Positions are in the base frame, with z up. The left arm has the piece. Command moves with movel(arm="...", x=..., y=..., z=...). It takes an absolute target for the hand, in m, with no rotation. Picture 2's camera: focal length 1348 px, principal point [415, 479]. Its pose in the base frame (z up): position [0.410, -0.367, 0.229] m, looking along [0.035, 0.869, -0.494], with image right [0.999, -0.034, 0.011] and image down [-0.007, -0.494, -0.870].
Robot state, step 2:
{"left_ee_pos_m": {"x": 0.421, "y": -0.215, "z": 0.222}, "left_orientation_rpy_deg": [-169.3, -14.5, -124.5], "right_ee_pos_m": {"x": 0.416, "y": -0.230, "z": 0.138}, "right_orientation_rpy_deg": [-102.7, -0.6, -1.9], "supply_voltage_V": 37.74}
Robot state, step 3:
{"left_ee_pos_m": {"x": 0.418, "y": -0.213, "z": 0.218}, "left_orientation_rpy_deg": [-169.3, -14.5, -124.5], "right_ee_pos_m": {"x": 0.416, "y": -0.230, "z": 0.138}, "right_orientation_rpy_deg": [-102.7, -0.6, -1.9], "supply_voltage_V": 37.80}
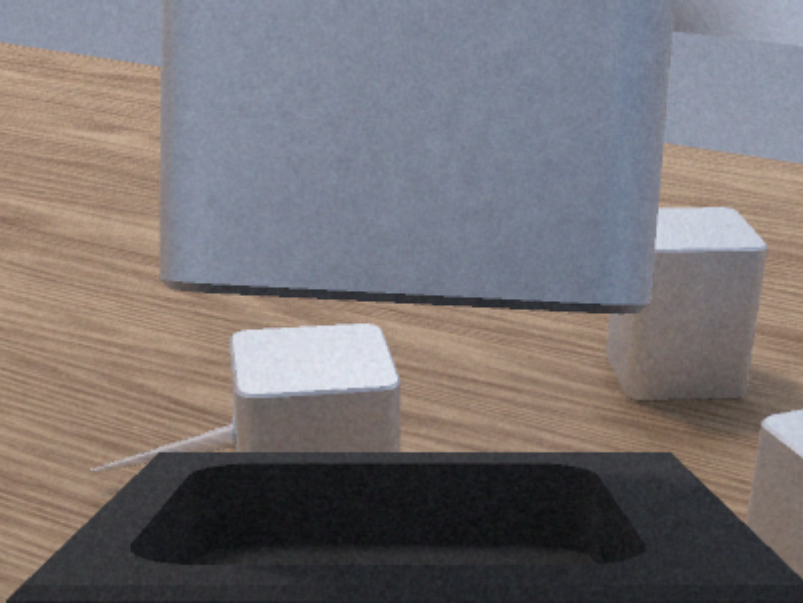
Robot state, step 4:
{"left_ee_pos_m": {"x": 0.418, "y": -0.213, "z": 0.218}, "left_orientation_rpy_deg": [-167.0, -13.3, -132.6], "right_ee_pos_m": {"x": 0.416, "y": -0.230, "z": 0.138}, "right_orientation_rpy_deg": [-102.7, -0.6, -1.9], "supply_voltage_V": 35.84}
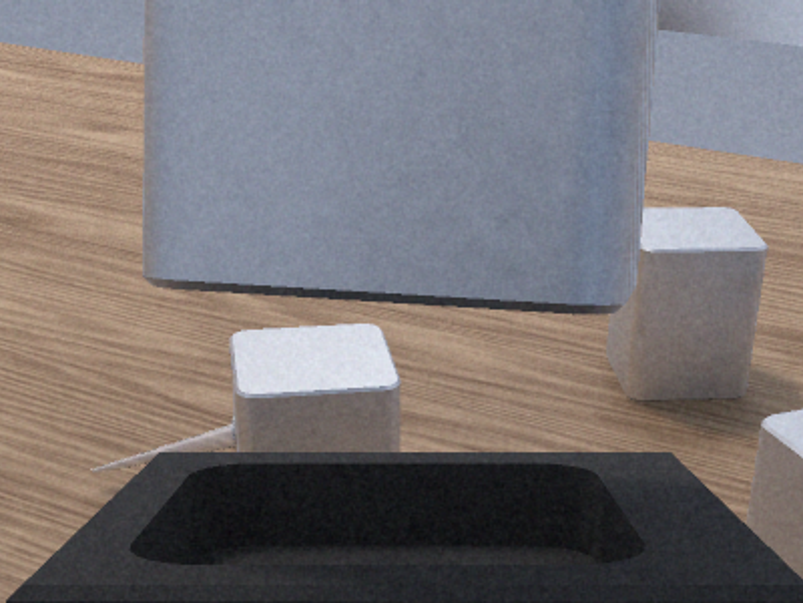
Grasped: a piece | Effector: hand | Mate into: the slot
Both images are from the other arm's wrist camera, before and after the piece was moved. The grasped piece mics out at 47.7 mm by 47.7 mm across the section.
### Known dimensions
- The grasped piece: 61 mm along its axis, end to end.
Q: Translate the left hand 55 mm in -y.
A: movel(arm="left", x=0.418, y=-0.268, z=0.218)
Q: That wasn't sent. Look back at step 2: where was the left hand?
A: {"x": 0.421, "y": -0.215, "z": 0.222}
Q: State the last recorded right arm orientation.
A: [-102.7, -0.6, -1.9]
